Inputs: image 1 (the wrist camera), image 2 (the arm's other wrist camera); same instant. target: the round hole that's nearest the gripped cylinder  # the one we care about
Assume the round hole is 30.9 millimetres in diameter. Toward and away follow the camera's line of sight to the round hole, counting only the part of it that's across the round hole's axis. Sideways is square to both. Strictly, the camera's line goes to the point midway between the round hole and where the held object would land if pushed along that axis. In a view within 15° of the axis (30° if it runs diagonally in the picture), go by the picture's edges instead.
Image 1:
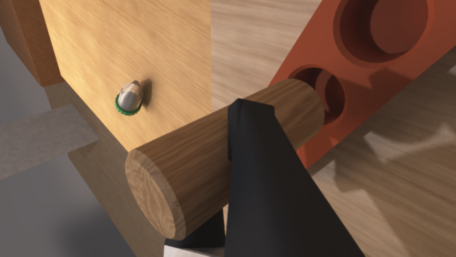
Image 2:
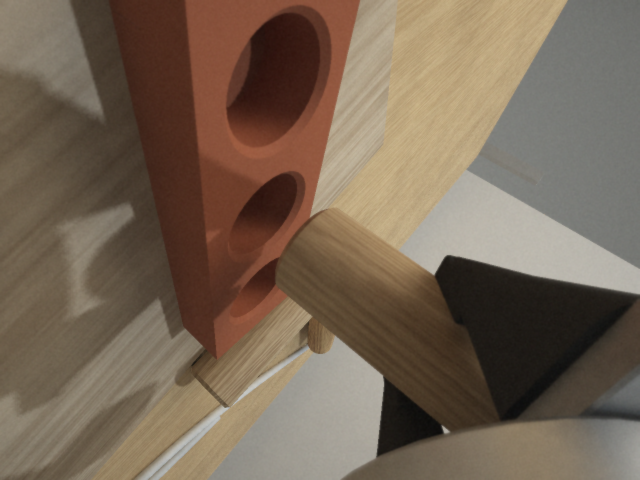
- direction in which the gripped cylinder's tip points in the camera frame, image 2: [-0.76, -0.57, 0.30]
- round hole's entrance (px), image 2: [269, 218]
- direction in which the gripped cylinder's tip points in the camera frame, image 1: [0.70, -0.38, 0.60]
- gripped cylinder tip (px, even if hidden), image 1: [296, 108]
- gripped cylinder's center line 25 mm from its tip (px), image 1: [263, 128]
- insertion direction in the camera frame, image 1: [0.71, -0.38, 0.60]
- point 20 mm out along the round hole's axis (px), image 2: [317, 255]
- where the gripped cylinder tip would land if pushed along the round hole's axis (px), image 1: [312, 99]
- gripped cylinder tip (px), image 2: [305, 245]
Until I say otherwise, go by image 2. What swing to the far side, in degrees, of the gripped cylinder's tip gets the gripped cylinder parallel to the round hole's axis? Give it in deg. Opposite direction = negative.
0.0
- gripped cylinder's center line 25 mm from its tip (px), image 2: [370, 295]
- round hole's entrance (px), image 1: [312, 98]
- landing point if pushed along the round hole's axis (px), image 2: [269, 218]
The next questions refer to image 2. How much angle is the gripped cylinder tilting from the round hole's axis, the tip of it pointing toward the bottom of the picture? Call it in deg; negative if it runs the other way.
-0.1
